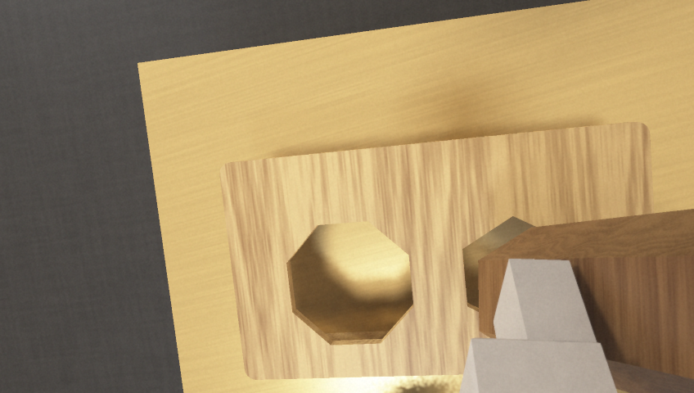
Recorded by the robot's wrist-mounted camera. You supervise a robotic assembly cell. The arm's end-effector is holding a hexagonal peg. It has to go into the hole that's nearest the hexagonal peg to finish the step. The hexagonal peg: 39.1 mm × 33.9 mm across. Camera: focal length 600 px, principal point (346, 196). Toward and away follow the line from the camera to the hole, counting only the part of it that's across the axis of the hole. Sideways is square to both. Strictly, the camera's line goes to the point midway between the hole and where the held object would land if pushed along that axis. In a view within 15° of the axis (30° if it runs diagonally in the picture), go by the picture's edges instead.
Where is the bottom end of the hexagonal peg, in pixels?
(532, 295)
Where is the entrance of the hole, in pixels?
(517, 275)
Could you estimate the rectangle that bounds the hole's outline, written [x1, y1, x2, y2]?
[462, 219, 573, 329]
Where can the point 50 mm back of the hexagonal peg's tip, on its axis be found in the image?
(664, 306)
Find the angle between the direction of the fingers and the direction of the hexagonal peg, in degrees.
49 degrees
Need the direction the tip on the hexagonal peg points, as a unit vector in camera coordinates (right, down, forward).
[-0.25, 0.11, 0.96]
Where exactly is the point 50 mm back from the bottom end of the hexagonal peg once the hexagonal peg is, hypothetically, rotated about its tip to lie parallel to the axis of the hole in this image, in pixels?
(561, 364)
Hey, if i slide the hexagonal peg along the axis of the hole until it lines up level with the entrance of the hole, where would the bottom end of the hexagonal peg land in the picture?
(523, 273)
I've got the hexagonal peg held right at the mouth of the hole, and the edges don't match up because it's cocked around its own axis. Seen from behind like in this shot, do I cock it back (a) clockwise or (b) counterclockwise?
b
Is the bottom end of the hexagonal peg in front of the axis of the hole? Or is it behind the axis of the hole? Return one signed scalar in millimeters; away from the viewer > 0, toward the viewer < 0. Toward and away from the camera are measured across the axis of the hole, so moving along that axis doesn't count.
0
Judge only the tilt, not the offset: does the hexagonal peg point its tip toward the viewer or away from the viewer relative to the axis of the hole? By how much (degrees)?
Away, 4 degrees
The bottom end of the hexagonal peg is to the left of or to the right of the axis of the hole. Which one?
Right
